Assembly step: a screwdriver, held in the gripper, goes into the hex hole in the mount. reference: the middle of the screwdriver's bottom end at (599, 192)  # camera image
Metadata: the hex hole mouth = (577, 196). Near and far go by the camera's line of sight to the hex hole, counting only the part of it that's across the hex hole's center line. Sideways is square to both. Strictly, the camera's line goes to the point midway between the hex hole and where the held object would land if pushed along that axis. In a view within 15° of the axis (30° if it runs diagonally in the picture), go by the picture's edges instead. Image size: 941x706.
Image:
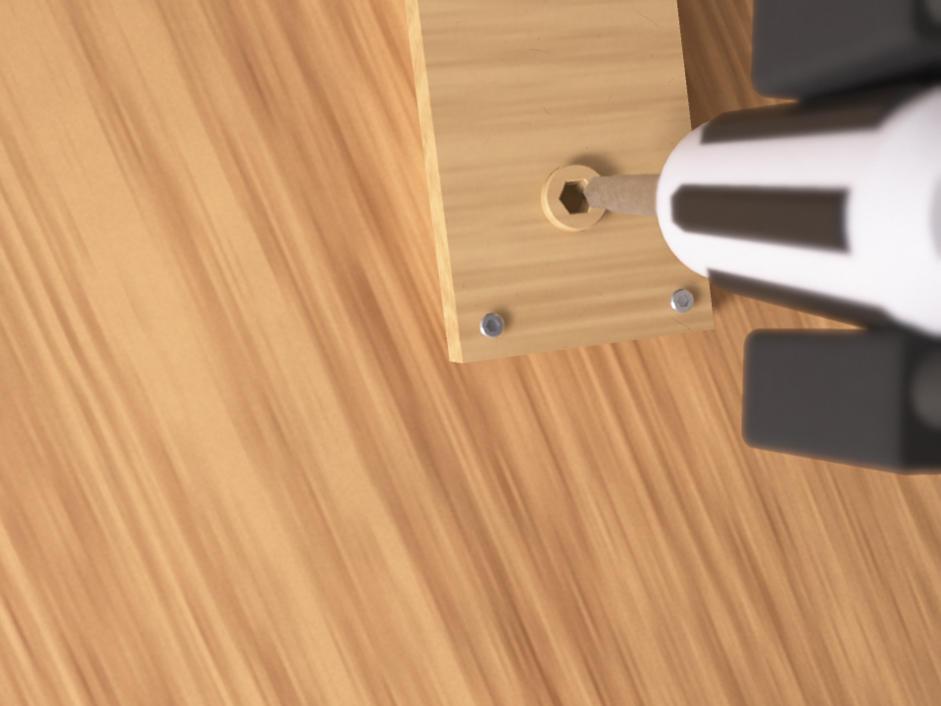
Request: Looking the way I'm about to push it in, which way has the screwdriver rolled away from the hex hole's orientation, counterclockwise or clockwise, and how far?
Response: Clockwise, 9°.
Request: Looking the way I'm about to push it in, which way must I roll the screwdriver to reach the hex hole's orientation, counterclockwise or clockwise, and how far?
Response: Counterclockwise, 9°.
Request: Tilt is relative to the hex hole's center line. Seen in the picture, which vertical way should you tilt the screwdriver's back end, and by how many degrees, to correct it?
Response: Up, 6°
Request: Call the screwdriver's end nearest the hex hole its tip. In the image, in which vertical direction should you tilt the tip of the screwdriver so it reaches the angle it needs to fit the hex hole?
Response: Down
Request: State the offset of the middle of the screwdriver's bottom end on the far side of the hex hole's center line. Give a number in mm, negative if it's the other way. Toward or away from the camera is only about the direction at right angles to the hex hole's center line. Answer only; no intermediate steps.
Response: 0.5
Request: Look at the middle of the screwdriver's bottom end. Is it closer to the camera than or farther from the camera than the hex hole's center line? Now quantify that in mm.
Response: 0.5 mm farther
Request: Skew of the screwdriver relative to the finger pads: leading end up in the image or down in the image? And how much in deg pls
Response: 8° up
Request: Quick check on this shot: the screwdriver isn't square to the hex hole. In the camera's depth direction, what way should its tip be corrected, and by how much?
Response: Toward the camera, 5°
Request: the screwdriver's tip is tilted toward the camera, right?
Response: no
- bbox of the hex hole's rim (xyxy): [560, 180, 594, 213]
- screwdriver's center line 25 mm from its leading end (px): (649, 195)
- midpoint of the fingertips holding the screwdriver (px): (844, 219)
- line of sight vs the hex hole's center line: 18°
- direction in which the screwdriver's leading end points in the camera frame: [-0.15, -0.15, 0.98]
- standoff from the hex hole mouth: 9.8 mm
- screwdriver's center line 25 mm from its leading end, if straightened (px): (656, 170)
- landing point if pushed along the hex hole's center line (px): (581, 199)
